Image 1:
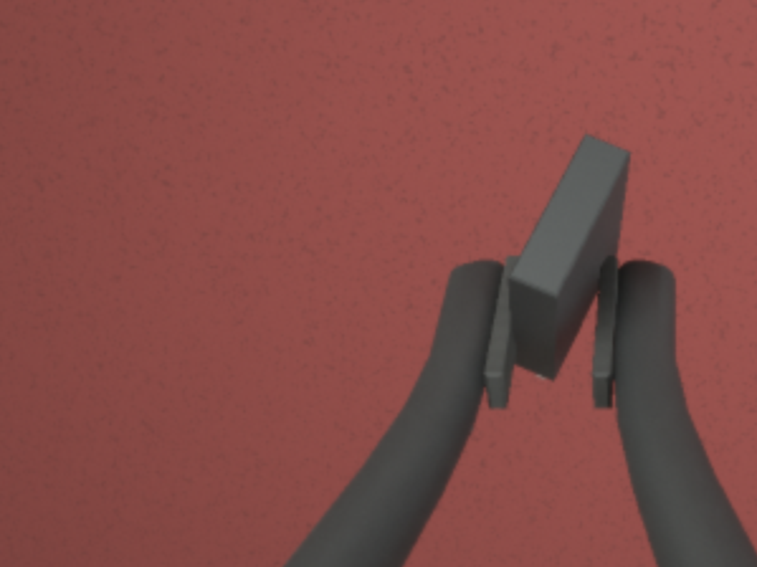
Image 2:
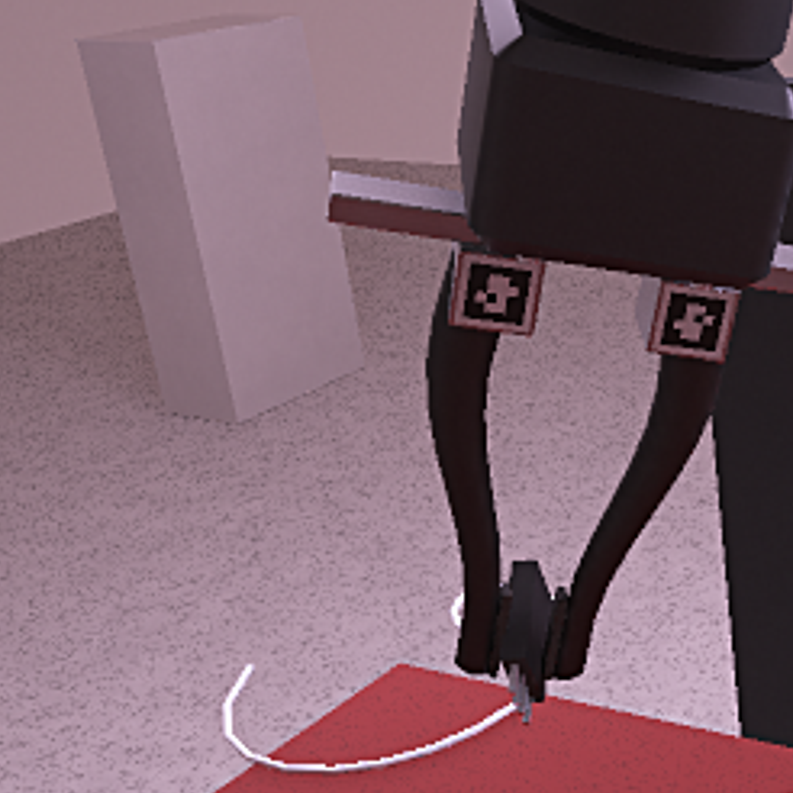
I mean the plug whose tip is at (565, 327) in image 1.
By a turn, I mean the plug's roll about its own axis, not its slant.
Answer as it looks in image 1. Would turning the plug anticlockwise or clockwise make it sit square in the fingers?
Anticlockwise
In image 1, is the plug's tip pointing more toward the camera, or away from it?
Away
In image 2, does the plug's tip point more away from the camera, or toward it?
Toward
